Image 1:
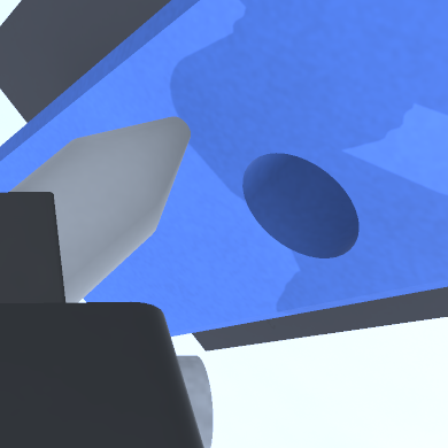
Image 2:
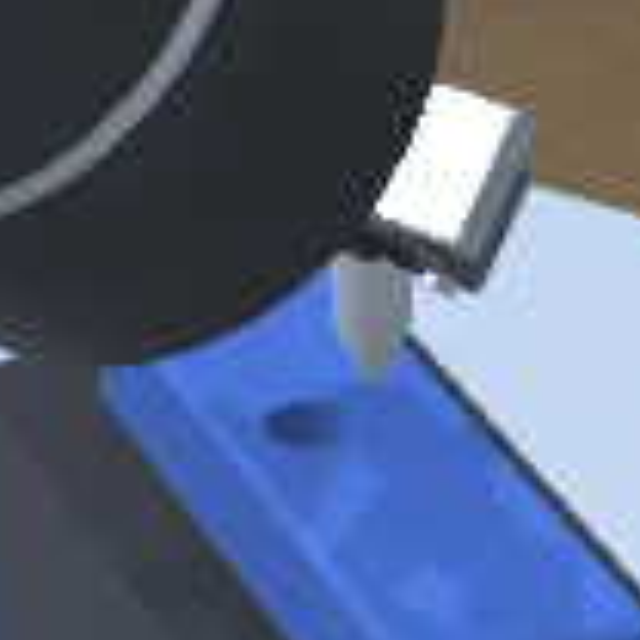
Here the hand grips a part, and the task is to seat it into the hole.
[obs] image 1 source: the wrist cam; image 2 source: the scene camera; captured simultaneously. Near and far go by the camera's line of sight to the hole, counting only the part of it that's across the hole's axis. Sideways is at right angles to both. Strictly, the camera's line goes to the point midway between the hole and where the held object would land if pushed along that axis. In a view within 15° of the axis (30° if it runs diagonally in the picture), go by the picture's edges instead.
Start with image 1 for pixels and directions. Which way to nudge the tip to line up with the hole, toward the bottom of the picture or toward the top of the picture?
Down
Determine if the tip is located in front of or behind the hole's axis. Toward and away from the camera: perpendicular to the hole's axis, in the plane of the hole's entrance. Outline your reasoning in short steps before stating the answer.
Image 1: tip at (178, 129), hole at (297, 207)
Image 2: tip at (373, 377), hole at (306, 424)
Let g be the gap along the axis, d the offset away from image 1's camera, and s the offset downward in image 1
s ≈ -12.0 mm
In image 1 it looks 1.6 mm out along the axis: 0.78 g + 0.63 d + 0.06 s = 1.6
In image 2 it looks 8.8 mm across the axis (right is positive): -0.58 d - 0.82 s = 8.8
Solving: g = 1.5 mm, d = 1.8 mm
Answer: Behind
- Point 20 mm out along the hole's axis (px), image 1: (150, 354)
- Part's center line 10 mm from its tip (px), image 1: (105, 192)
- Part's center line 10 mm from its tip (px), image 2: (372, 312)
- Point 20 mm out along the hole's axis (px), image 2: (303, 292)
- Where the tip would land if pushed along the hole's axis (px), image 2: (373, 388)
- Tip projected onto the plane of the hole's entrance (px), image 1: (190, 119)
